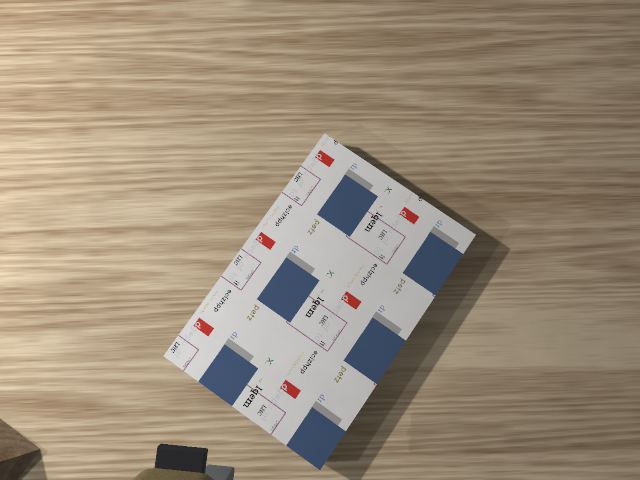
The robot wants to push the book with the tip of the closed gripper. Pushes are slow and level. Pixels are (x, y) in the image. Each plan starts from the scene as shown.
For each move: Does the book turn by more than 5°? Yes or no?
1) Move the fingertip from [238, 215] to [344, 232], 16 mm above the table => Yes
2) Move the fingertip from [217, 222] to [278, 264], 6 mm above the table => No
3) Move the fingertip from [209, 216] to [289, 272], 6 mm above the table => No
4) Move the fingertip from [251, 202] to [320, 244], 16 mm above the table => Yes
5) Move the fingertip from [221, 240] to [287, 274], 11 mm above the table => No
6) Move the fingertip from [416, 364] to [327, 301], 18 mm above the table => No
